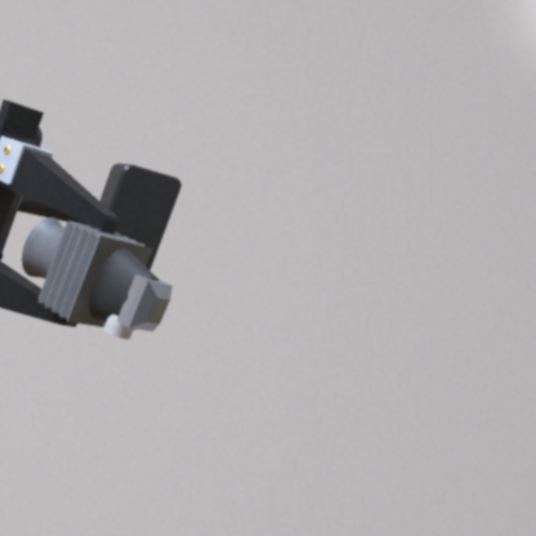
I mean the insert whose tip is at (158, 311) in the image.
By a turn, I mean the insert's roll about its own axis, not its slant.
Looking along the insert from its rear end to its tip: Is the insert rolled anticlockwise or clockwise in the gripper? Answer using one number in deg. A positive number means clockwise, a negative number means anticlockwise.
0.0
